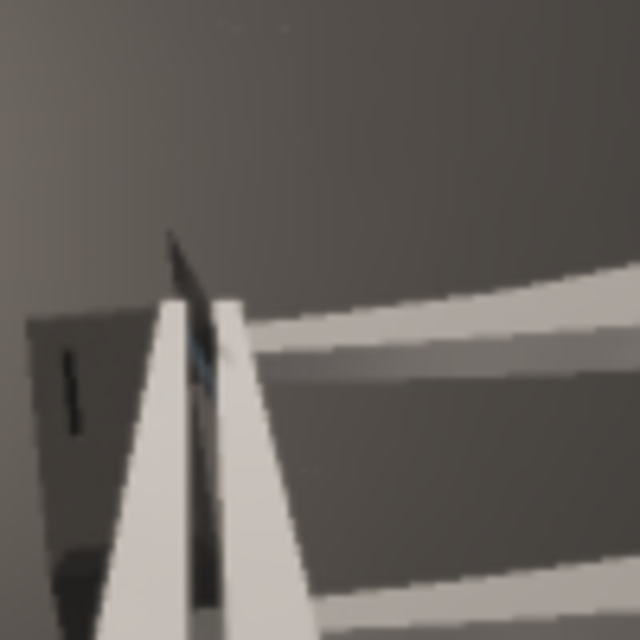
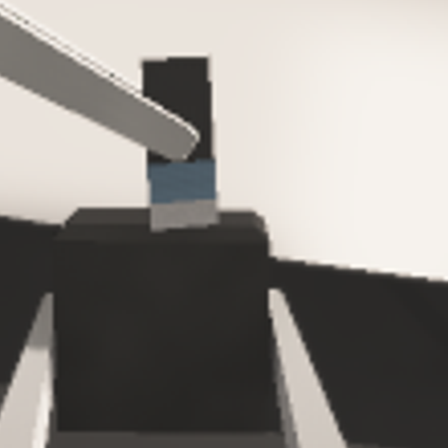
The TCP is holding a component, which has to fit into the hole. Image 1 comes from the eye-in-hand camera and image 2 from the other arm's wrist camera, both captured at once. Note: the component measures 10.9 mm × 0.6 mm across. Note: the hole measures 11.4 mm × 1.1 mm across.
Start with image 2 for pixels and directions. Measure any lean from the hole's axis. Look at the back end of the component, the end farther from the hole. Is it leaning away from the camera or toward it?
Away

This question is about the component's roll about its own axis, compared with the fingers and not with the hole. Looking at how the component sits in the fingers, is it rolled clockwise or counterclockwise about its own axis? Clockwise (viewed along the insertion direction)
Counterclockwise

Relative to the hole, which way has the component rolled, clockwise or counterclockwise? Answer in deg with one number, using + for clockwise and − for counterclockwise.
-17

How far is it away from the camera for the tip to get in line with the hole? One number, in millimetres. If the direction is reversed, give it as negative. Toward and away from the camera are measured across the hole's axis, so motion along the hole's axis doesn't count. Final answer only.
15

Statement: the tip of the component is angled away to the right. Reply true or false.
true

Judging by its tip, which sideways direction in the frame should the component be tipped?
Left

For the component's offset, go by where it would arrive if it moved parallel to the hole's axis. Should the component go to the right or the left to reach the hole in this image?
The right

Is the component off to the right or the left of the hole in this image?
The left

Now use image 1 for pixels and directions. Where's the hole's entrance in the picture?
(71, 392)

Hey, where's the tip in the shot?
(204, 384)

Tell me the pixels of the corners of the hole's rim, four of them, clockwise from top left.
(62, 350), (72, 349), (81, 434), (71, 435)

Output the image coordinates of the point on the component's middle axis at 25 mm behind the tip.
(191, 277)

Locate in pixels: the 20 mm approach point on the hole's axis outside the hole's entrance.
(59, 298)

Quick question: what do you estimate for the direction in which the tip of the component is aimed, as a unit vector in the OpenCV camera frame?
[0.03, 0.63, 0.77]

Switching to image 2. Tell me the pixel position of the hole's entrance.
(193, 211)

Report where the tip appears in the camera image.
(184, 226)

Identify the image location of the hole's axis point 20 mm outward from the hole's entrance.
(193, 93)

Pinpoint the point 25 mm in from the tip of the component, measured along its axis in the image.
(175, 66)

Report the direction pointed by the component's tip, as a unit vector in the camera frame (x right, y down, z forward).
[0.06, 1.00, 0.01]

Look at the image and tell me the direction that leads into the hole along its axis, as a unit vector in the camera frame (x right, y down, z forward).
[0.00, 1.00, 0.07]

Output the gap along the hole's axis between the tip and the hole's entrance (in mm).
0 mm

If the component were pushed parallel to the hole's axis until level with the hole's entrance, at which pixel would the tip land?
(184, 229)

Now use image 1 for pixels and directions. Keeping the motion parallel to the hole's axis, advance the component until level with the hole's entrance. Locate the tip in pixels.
(204, 386)
